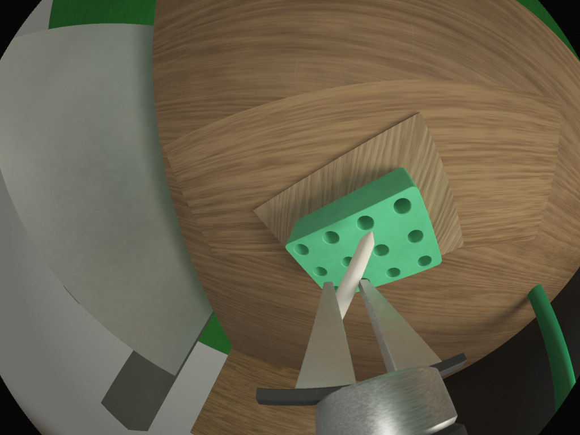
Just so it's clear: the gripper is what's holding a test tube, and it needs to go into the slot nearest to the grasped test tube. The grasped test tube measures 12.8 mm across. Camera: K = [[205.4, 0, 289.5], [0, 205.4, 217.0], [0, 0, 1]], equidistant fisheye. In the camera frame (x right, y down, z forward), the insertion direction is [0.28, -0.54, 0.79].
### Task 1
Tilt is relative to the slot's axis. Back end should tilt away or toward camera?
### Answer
toward
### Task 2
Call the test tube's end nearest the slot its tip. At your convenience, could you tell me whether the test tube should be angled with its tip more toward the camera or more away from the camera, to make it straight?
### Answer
Away
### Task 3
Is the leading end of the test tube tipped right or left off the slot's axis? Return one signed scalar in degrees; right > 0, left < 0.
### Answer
+18
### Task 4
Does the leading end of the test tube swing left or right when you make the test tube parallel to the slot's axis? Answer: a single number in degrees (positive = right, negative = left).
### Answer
-18
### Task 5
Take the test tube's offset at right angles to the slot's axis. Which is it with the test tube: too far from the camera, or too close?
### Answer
Too close to the camera, 3.6 mm.
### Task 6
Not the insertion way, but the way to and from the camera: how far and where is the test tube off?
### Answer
3.6 mm too close to the camera
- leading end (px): (370, 232)
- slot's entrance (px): (365, 223)
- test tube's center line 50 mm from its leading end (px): (351, 280)
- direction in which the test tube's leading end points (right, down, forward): [0.51, -0.65, 0.56]
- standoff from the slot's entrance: 19.4 mm
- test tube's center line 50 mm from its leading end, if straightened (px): (372, 276)
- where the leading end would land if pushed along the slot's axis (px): (369, 219)
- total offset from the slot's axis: 6.1 mm
